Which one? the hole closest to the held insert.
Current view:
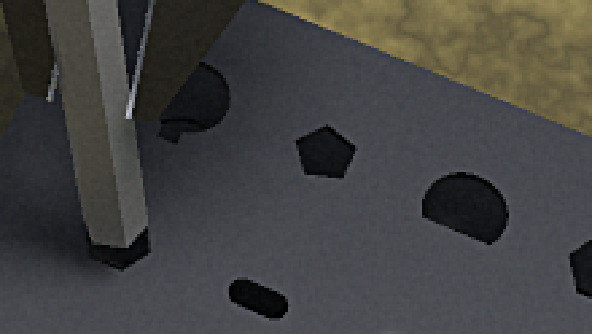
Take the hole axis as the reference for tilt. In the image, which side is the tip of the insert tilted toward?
Right
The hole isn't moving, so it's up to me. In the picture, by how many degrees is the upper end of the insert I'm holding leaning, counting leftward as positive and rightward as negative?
8°
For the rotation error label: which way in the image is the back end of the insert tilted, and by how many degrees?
Left, 8°
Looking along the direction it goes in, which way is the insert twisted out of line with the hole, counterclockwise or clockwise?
It's twisted 13° counterclockwise out of line.
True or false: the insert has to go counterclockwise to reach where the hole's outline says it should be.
False.
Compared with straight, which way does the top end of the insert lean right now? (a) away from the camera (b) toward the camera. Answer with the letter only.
a
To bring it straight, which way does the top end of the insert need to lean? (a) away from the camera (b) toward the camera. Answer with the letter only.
b
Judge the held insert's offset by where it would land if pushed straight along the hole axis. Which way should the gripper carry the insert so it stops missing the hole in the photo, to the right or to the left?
It should carry it to the right.
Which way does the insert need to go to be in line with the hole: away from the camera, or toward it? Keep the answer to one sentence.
It needs to go away from the camera.
